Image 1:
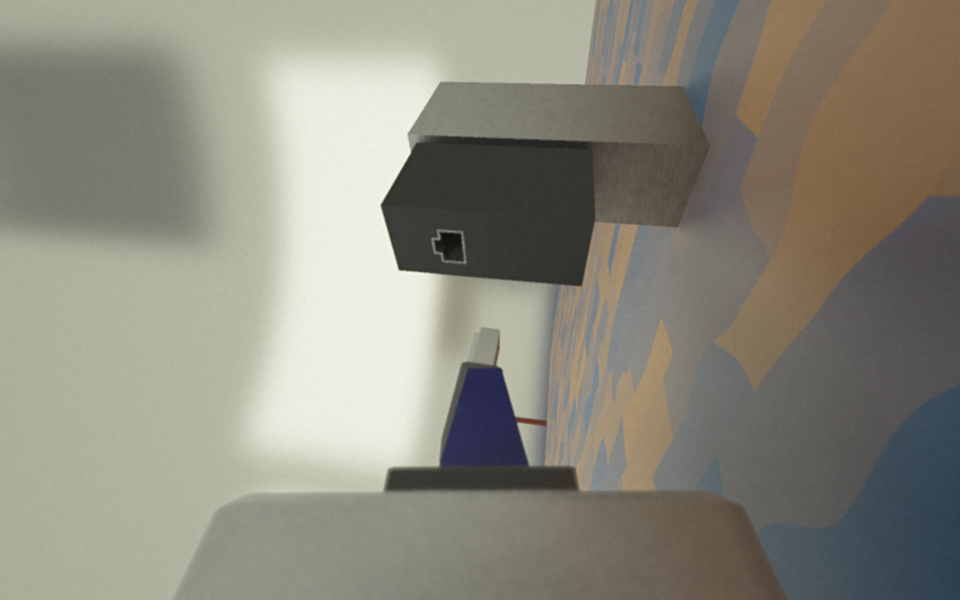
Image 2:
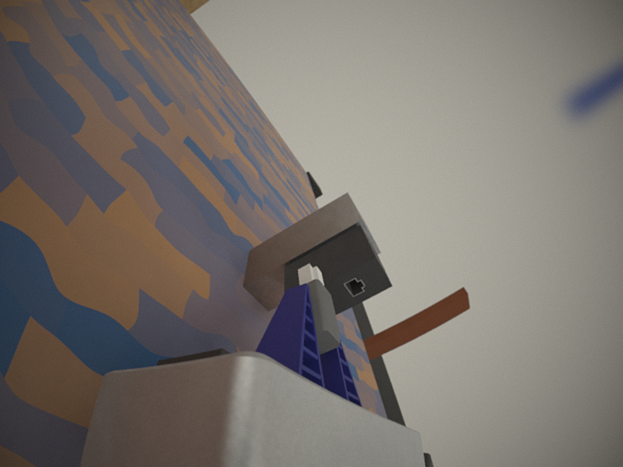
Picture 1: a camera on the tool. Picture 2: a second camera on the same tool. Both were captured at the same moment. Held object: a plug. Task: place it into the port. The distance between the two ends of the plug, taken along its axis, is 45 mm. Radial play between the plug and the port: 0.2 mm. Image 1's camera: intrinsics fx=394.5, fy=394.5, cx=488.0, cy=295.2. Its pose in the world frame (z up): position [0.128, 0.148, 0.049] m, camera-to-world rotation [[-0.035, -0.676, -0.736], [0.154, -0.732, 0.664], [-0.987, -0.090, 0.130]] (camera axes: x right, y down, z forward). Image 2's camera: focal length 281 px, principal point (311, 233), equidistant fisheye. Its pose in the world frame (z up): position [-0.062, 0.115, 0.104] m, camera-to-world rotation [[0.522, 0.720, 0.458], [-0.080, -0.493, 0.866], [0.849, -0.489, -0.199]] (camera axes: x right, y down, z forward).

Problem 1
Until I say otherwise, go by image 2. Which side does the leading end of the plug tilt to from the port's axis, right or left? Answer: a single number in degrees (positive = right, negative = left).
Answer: -1
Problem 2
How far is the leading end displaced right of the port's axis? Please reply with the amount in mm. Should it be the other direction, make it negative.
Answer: -22.3
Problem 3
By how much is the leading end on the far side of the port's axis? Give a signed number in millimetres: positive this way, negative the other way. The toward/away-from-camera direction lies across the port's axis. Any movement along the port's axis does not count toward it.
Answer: -25.5
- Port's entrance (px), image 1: (452, 247)
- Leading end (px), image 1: (490, 337)
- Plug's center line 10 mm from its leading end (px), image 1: (485, 362)
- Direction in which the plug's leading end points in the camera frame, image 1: [0.18, -0.73, 0.66]
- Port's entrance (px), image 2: (354, 287)
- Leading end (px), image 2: (309, 273)
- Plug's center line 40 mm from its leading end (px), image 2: (319, 333)
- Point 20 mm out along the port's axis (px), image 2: (361, 311)
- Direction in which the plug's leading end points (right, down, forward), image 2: [-0.10, -0.48, 0.87]
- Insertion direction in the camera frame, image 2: [-0.08, -0.49, 0.87]
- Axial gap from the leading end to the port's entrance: 10.1 mm
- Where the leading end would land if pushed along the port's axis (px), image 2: (308, 262)
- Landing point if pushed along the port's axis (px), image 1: (494, 315)
